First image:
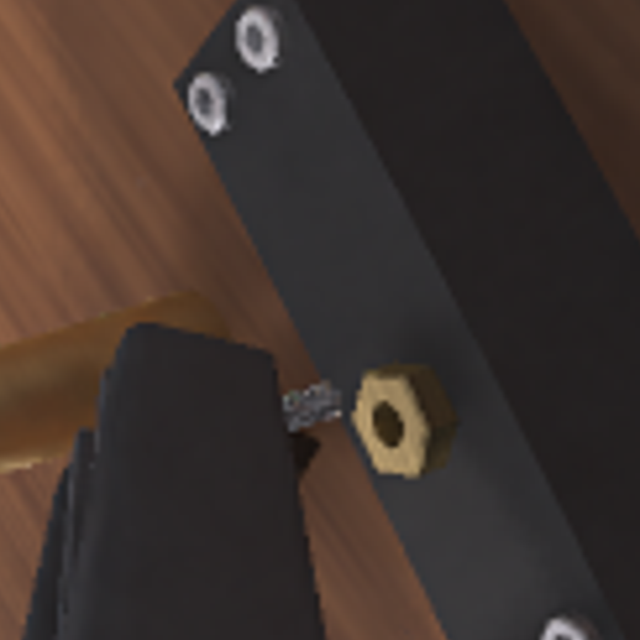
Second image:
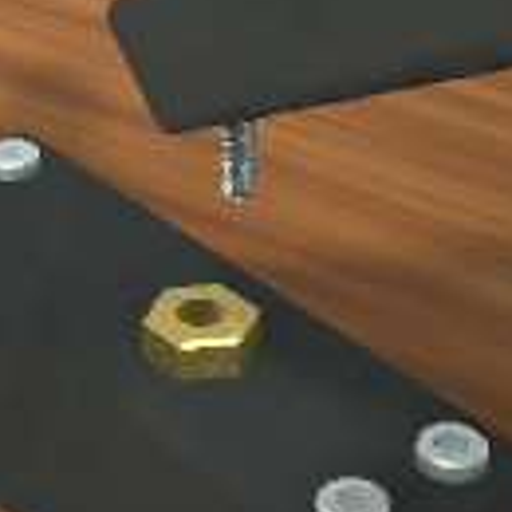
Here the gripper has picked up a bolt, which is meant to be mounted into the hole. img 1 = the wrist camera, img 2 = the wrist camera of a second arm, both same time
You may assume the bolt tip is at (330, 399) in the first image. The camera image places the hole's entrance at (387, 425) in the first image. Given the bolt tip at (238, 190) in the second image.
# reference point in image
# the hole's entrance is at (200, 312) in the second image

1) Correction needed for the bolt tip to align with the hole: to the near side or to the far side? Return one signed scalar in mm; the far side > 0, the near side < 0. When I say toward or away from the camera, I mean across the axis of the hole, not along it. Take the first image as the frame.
5
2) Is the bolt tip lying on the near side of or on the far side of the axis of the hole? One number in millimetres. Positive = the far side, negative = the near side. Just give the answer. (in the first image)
-5
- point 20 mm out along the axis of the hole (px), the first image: (201, 485)
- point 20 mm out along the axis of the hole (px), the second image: (200, 109)
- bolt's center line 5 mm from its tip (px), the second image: (238, 141)
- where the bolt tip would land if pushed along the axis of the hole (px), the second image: (237, 277)
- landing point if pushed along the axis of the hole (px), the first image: (412, 374)
